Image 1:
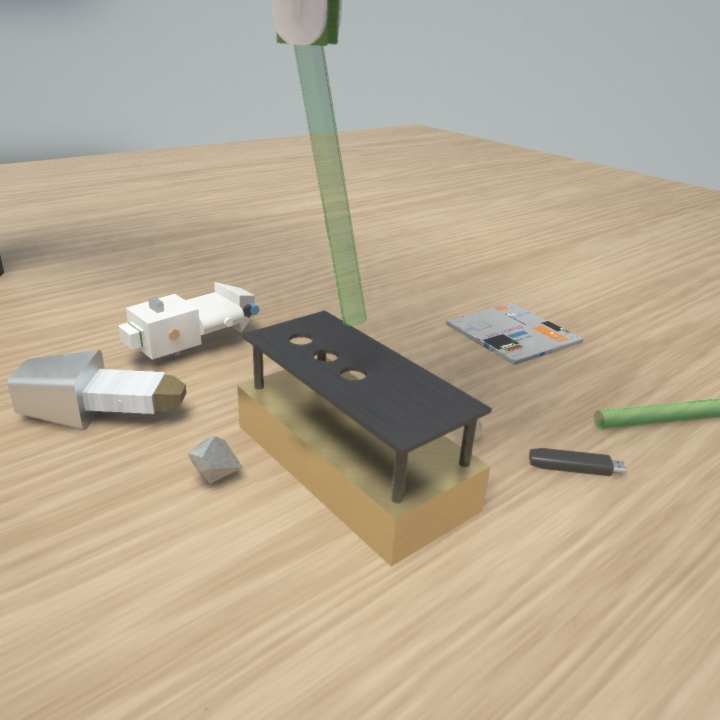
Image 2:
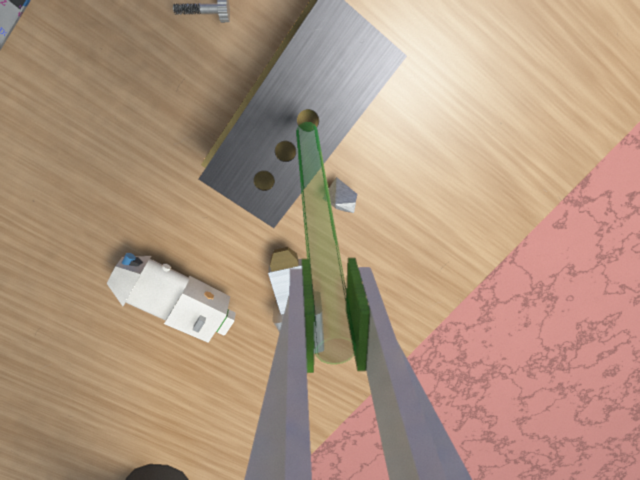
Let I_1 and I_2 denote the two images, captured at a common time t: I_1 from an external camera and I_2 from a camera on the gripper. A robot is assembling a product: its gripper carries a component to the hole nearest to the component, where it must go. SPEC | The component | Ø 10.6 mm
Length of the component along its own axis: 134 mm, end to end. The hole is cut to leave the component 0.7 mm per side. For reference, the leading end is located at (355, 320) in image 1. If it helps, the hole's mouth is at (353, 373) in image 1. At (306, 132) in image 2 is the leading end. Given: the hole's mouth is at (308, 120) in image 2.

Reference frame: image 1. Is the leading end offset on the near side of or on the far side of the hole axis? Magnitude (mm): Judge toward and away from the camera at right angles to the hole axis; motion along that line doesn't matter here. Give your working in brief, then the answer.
Leading end at (355, 320), hole at (353, 373)
Gap along the axis ≈ 25.4 mm
Pushed straight in, it lands at (352, 371)
Its miss has a component of 1.8 px to the far side
Scale that way ≈ 1.11 px/mm
Offset = 1.8 / 1.11 = 1.6 mm
Answer: Far side, 1.6 mm

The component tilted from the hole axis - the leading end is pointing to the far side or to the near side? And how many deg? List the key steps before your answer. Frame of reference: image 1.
If it were straight, the component would be seen about 65° from end-on
It's seen about 67° from end-on
Its back end leans 67 - 65 = 2° to the far side, so its leading end points to the near side
Answer: Near side, 2°

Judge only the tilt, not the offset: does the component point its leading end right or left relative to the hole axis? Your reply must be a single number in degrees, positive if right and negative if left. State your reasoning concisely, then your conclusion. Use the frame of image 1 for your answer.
Leading end at (355, 320)
50 mm back along its center line: (335, 206)
If it were straight, that would be at (360, 205)
The difference has a component of 24.8 px left
At about 2.53 px/mm, that's 24.8 / 2.53 = 9.8 mm
Its back end leans asin(9.8 / 50) = 11° that way, so its leading end points right
Answer: +11
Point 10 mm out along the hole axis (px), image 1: (354, 353)
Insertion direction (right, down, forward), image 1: [-0.04, 0.88, 0.48]
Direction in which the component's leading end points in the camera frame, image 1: [0.15, 0.88, 0.45]
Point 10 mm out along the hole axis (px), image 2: (308, 124)
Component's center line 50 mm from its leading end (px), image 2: (313, 184)
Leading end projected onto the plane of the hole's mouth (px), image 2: (305, 121)
